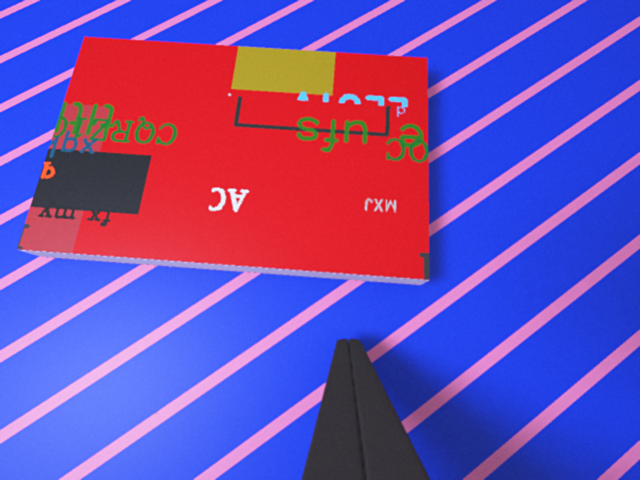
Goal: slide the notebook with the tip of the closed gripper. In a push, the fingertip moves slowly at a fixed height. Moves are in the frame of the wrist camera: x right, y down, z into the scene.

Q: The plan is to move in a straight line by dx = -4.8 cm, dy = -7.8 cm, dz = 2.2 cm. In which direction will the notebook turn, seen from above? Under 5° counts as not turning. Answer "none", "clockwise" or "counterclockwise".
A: none
